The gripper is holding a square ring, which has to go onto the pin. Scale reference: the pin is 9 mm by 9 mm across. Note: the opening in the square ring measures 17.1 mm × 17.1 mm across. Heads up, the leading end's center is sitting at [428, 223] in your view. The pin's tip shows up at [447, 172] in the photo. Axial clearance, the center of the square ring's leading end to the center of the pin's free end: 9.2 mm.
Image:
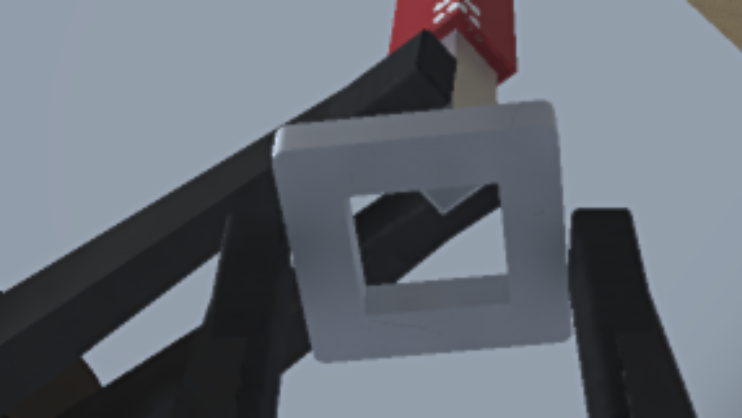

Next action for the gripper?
Swing the square ring's rear end 3° left and 6° towards the camera, pivoting on its leading end. Roll it 34° counterclockwise, as seen from its rear end. Then push it straight on.
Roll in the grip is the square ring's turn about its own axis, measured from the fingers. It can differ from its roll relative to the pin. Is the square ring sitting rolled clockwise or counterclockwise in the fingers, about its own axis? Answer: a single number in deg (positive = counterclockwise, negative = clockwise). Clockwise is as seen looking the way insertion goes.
6
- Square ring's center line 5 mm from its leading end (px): [428, 249]
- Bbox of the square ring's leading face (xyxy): [273, 97, 568, 334]
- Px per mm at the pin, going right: 8.2
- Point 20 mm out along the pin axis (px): [442, 263]
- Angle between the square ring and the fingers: 0°
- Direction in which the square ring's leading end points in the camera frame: [0.00, -0.56, 0.83]
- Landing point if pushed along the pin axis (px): [431, 183]
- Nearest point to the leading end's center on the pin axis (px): [445, 211]
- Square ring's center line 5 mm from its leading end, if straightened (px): [426, 246]
